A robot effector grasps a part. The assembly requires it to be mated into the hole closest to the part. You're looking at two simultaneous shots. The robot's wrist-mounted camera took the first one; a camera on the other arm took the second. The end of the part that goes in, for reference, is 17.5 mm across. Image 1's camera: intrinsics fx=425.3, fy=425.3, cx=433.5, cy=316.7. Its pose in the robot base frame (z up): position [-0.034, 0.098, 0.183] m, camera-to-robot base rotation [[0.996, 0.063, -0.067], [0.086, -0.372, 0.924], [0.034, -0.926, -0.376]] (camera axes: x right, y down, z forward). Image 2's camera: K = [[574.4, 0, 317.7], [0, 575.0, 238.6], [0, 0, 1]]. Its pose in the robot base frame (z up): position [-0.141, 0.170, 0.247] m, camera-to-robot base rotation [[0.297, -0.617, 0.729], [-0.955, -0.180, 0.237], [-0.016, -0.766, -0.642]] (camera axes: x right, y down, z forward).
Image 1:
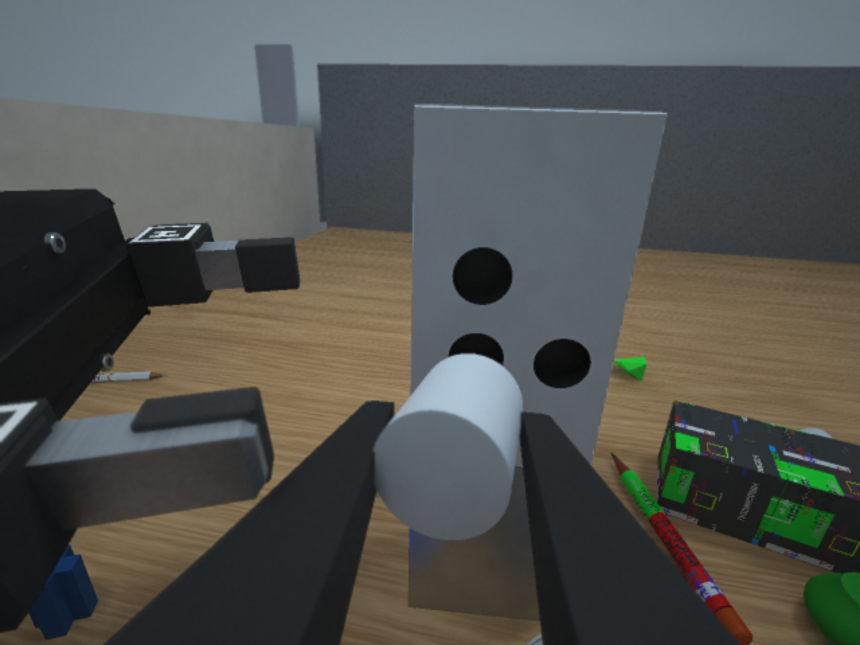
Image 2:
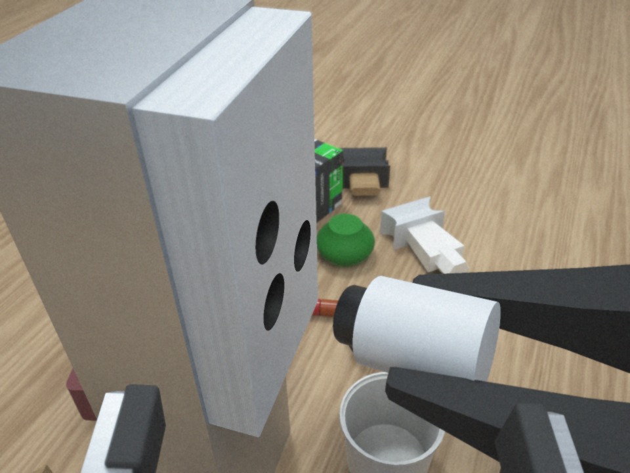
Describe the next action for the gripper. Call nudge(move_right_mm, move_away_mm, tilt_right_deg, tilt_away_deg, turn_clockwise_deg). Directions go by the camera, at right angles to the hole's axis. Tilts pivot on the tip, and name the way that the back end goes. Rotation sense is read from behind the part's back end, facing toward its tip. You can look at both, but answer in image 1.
nudge(0.0, 2.0, 10, 9, 0)
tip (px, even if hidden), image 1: [476, 390]
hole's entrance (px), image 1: [475, 358]
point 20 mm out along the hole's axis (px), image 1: [476, 391]
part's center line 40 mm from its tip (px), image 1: [440, 473]
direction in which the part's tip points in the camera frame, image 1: [0.26, -0.22, 0.94]
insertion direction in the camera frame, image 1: [0.09, -0.37, 0.92]
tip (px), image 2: [346, 313]
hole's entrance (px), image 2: [274, 301]
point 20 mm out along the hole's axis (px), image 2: [337, 315]
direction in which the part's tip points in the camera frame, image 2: [-0.87, -0.18, 0.46]
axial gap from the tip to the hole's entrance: 23 mm
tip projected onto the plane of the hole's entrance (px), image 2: [273, 297]
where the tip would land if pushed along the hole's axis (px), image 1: [475, 352]
